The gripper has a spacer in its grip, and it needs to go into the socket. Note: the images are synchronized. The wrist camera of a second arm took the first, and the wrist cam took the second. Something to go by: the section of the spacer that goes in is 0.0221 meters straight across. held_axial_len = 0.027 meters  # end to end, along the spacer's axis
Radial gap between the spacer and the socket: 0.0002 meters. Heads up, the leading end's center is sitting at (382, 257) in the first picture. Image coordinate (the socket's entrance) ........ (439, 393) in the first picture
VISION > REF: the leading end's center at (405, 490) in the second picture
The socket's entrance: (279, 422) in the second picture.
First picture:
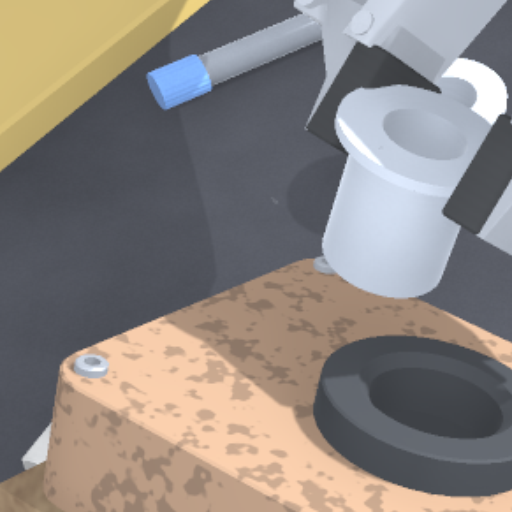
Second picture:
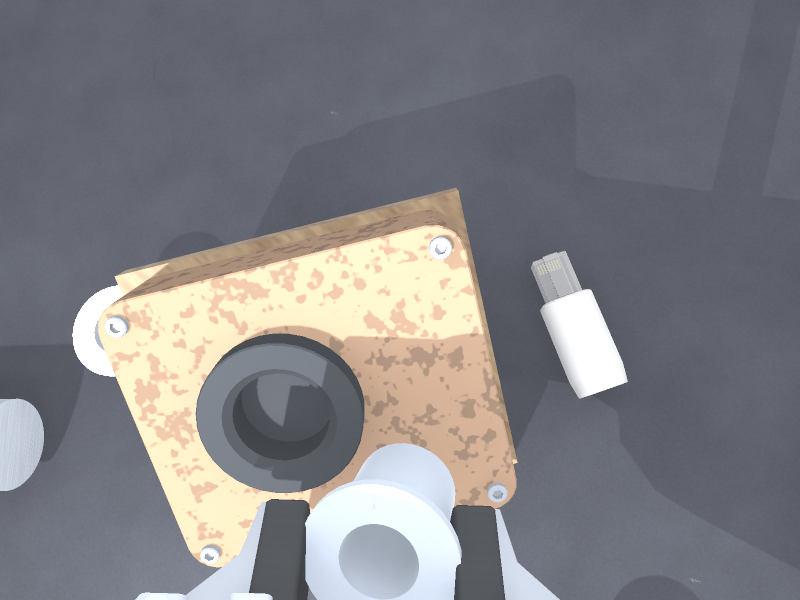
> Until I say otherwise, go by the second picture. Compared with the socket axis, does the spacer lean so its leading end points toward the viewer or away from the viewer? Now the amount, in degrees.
Away, 5 deg

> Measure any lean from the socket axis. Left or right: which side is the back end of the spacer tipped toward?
Left

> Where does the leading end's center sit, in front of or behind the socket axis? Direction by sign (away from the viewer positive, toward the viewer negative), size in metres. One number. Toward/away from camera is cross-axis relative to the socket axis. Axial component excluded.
+0.0071

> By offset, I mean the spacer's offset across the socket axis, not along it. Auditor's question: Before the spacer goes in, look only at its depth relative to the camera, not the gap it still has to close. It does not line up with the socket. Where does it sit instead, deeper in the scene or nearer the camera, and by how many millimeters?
Deeper in the scene, 7.1 mm

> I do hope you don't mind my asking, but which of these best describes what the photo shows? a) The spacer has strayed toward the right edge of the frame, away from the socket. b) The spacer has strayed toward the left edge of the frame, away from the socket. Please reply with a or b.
a

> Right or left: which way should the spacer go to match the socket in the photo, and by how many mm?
Left, 30.6 mm
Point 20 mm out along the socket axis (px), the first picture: (469, 284)
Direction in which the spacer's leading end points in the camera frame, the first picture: [-0.33, 0.76, 0.56]
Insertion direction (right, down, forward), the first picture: [-0.27, 0.89, 0.38]
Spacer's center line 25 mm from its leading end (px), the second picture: (380, 555)
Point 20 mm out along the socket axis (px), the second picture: (260, 471)
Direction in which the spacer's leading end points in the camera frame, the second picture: [0.19, -0.17, 0.97]
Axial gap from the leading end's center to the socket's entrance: 0.0089 m
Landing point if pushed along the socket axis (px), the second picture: (405, 467)
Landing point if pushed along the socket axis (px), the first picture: (372, 300)

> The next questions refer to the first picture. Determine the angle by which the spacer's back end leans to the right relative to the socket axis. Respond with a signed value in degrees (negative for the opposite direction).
+5

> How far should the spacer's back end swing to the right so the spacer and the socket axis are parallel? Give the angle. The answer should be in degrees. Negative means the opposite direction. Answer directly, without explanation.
-5

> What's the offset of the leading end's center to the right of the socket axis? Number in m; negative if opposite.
-0.0151
